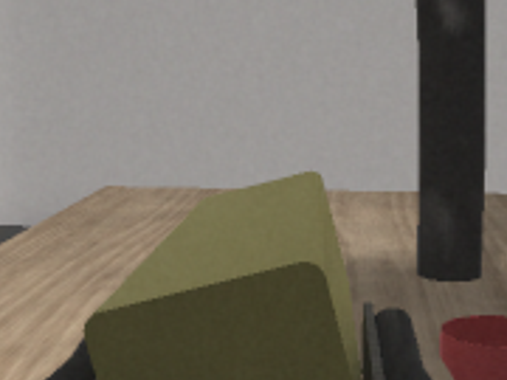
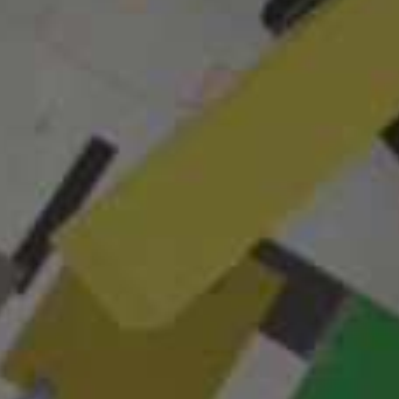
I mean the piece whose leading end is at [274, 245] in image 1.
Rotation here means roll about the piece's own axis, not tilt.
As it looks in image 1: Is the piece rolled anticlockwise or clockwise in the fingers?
anticlockwise
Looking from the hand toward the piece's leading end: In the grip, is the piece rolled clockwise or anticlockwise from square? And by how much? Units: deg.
anticlockwise, 15°
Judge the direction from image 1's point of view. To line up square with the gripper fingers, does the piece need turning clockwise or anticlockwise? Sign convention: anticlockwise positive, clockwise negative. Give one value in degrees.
-15
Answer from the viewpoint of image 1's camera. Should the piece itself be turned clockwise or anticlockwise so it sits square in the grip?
clockwise
